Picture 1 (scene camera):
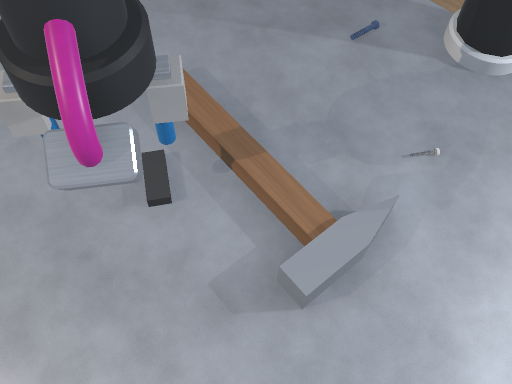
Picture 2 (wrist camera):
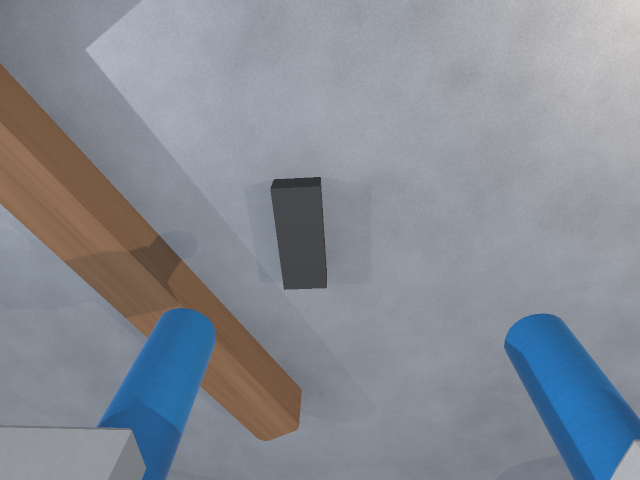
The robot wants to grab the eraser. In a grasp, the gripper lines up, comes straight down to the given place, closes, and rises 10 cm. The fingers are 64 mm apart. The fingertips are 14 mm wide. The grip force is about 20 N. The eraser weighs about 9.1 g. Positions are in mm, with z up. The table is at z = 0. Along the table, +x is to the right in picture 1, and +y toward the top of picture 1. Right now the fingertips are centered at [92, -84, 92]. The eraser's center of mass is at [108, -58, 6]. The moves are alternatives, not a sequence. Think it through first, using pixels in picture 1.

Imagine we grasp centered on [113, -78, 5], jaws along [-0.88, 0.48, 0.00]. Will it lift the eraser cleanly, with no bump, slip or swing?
Open fingertips: [129, 181] and [190, 213]
Their height above the table: 5 mm
Way in: clear.
The fingers overlap it by 6 mm from their tips.
They meet a corner or a slope.
That's too steep for friction to hold.
Answer: No.

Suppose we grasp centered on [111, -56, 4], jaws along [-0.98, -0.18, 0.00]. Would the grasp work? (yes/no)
Open fingertips: [123, 182] and [195, 172]
Their height above the table: 4 mm
Way in: clear.
The fingers overlap it by 7 mm from their tips.
Width at the pads: 20 mm
Once gripped, the pads press on it head-on.
Weight: about 9.1 g
Center of mass: [156, 177], 1 mm horizontally from the middle of where it's gripped
The pads can hold that.
Answer: yes
